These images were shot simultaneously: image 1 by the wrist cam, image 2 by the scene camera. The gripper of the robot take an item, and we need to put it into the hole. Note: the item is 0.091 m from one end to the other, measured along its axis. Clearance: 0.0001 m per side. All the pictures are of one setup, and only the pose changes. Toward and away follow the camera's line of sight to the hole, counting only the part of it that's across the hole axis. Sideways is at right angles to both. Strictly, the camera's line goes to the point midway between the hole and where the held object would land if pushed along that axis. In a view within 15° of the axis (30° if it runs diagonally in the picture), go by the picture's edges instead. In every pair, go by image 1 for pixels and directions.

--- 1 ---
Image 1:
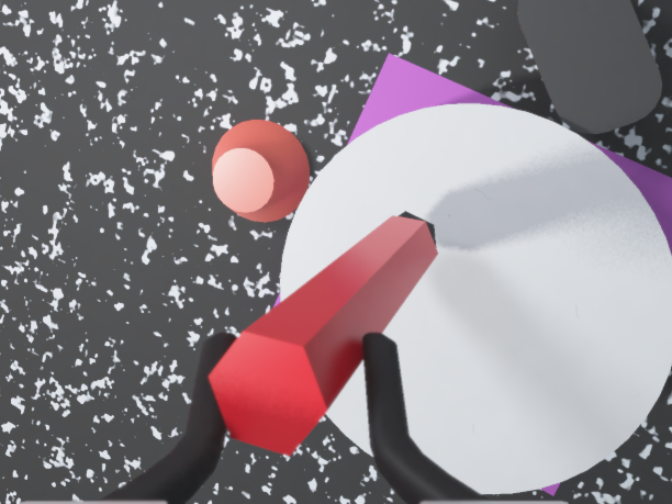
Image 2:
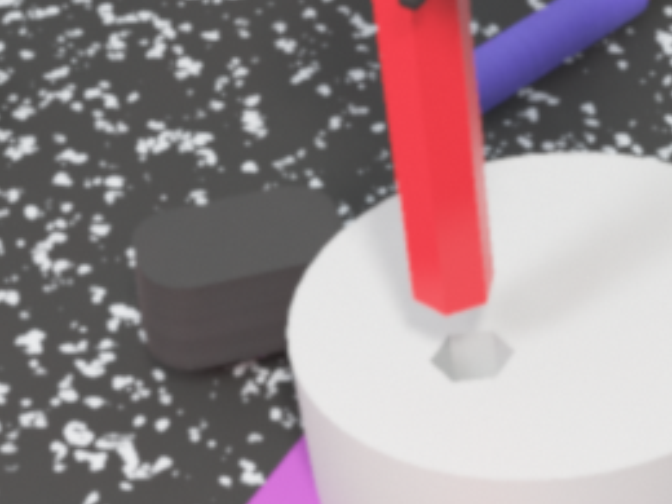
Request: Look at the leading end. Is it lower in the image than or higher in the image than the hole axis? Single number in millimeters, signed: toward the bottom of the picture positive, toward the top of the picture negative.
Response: -2

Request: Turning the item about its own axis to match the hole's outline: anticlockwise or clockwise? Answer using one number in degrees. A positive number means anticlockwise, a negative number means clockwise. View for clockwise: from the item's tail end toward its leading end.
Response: -17
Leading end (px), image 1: (405, 246)
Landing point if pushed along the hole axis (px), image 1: (411, 235)

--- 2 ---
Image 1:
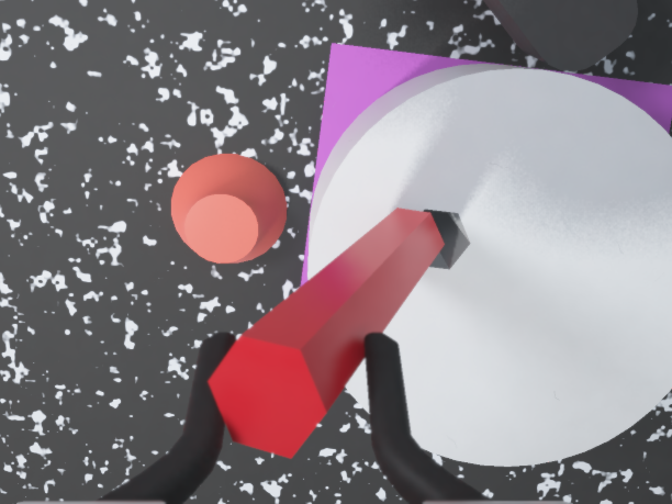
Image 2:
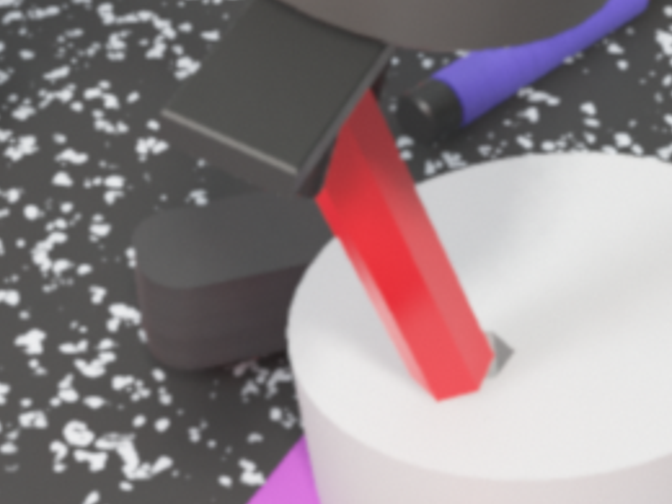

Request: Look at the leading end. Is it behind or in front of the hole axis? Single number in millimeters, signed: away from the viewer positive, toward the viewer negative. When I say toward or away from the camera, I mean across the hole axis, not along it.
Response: -4

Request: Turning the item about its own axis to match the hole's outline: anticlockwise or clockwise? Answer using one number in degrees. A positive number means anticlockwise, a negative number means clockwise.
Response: -3
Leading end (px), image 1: (411, 238)
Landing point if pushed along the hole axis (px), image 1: (409, 235)

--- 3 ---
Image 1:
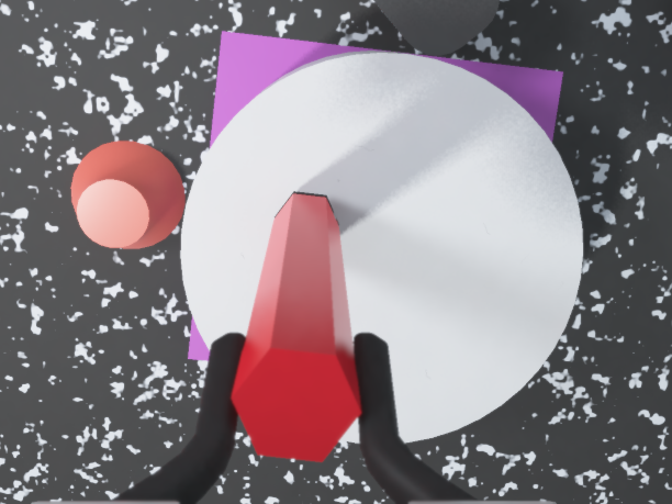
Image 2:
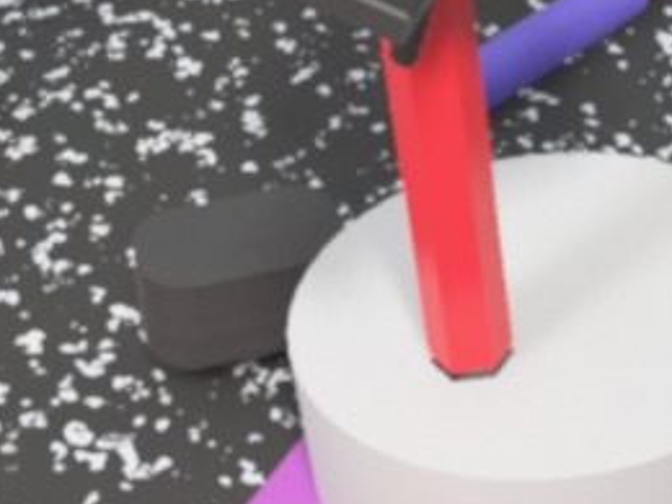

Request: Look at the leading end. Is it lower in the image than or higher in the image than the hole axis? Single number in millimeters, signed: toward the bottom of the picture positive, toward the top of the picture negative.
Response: 0

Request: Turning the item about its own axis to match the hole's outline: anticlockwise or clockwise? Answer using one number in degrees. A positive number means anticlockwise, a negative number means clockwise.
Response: 0
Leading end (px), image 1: (306, 223)
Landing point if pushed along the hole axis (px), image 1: (306, 220)

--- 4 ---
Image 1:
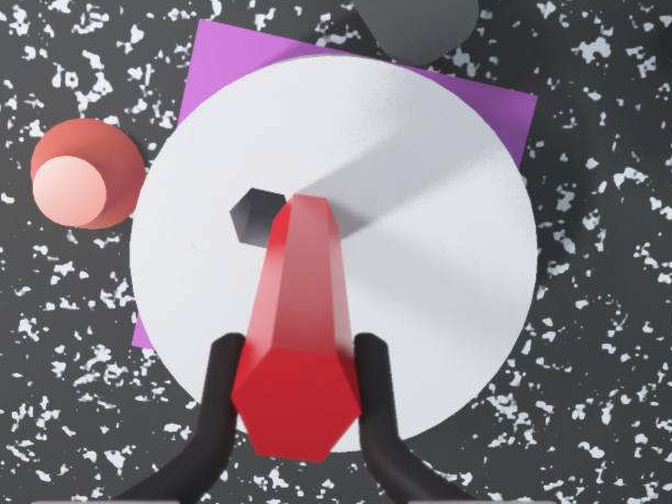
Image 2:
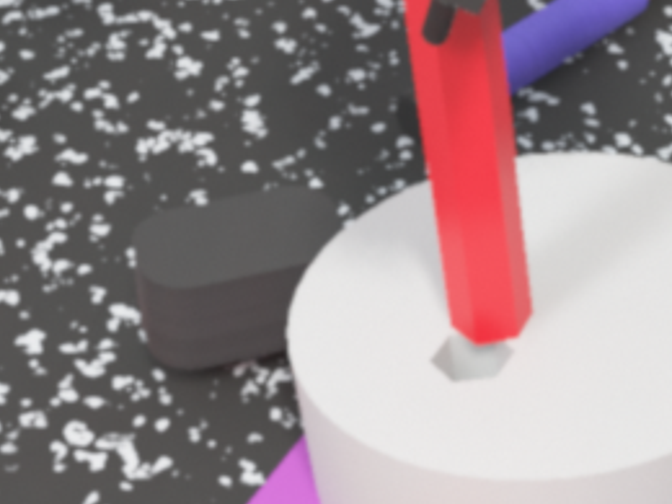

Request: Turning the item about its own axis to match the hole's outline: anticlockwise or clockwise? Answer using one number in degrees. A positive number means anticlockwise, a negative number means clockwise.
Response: -6
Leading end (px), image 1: (306, 223)
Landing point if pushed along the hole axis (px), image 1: (306, 223)

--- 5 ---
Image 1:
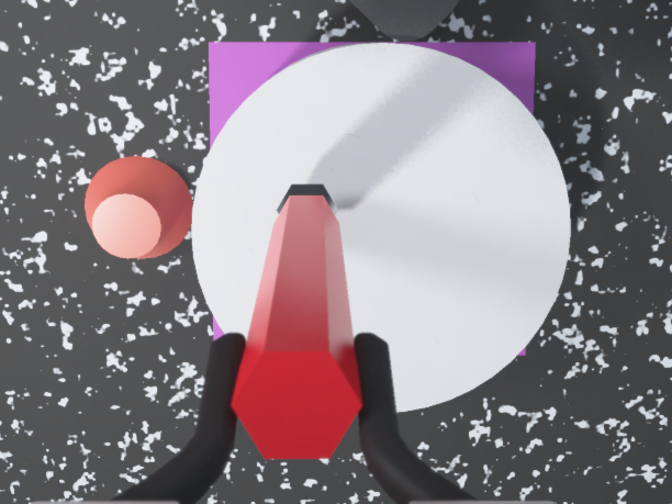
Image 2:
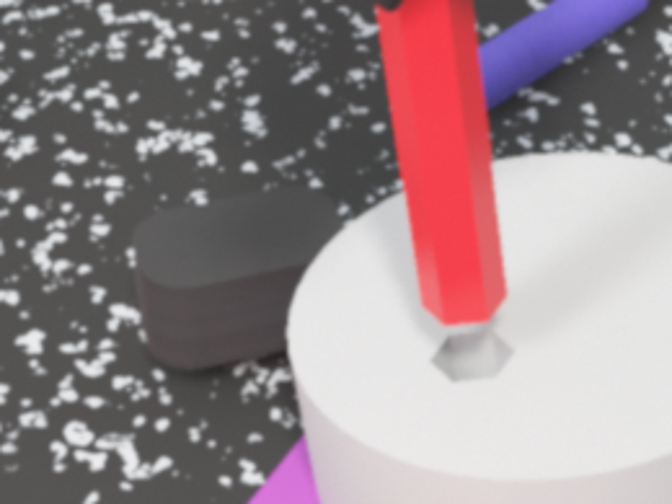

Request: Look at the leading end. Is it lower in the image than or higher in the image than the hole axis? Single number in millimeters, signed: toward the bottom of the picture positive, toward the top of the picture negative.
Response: 0

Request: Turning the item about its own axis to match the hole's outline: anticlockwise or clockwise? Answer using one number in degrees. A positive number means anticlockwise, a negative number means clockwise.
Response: 0
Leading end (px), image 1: (306, 223)
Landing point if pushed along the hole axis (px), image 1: (307, 210)

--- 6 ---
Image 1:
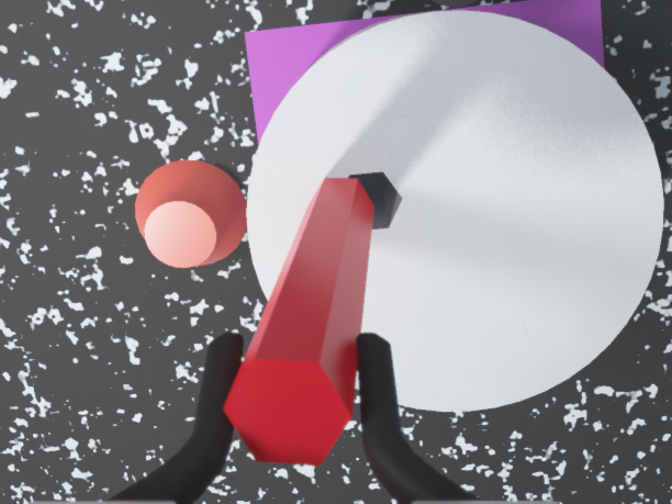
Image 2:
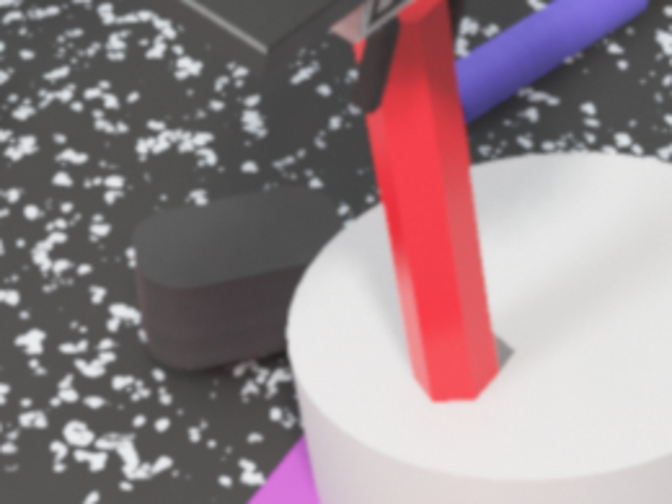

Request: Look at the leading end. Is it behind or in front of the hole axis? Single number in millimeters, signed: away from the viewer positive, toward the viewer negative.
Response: 1

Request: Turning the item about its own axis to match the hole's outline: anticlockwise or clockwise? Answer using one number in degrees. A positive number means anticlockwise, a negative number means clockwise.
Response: 6
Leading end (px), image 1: (341, 205)
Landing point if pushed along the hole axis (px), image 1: (341, 205)
